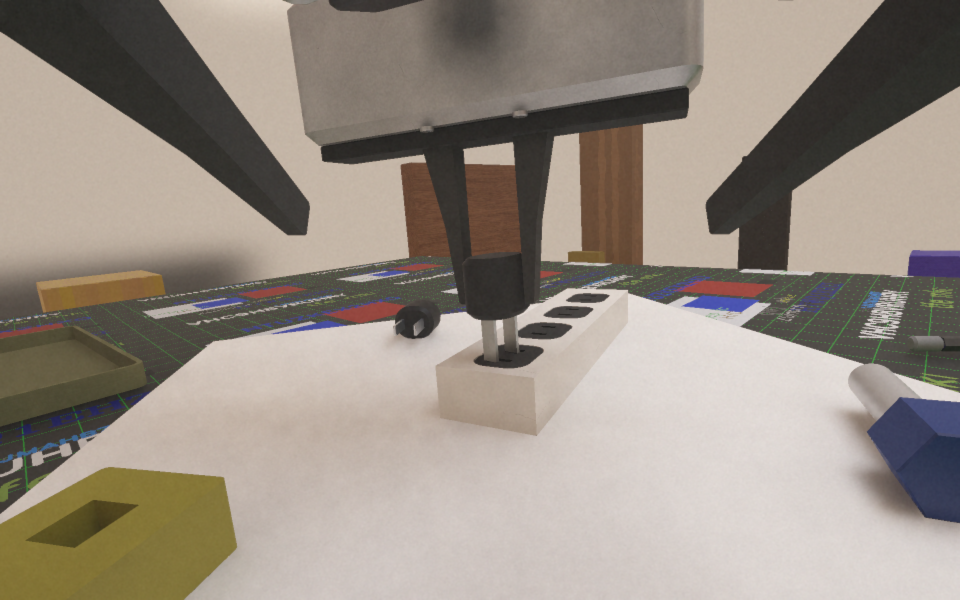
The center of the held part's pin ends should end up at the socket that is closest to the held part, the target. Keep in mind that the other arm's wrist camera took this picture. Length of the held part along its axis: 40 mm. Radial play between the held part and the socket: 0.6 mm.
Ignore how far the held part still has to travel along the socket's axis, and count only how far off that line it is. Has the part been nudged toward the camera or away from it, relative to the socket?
Toward it
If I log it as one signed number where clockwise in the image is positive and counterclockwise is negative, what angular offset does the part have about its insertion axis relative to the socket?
14°
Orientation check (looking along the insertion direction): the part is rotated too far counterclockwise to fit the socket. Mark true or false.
False
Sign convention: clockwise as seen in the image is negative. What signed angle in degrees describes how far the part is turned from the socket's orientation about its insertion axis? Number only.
-14
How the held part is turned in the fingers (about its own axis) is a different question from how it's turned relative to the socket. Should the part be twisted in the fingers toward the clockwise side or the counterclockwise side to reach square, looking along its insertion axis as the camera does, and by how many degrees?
the counterclockwise side, 20 degrees
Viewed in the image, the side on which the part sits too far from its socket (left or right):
Left
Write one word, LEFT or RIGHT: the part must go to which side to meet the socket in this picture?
RIGHT
